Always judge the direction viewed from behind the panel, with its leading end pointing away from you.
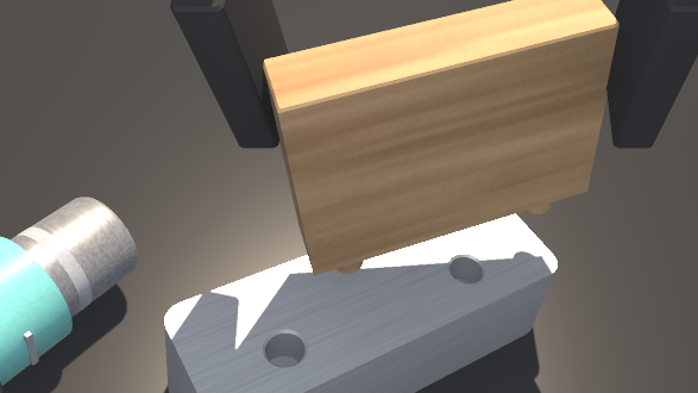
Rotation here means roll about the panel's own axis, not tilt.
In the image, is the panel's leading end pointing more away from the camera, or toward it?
away
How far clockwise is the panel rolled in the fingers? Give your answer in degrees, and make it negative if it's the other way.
-21
